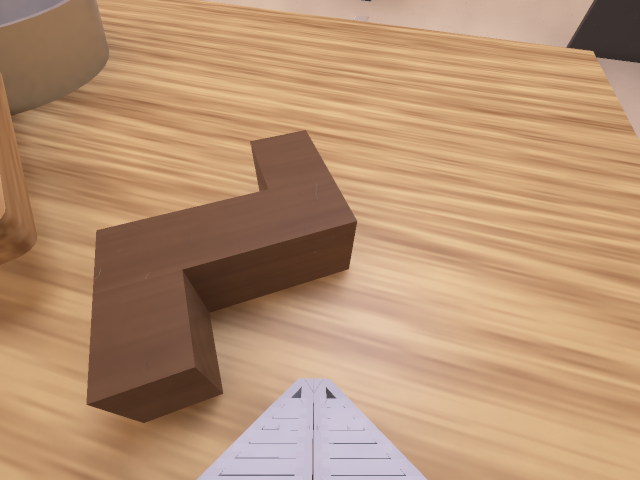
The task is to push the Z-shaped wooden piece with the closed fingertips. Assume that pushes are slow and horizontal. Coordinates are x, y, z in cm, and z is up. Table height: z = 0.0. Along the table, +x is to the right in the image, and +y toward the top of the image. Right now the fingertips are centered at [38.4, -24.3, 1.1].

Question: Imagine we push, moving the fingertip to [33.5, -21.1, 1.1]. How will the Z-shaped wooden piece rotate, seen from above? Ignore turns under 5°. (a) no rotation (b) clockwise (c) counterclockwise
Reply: b

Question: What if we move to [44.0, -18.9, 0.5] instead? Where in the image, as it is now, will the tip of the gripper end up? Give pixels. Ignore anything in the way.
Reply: [449, 253]
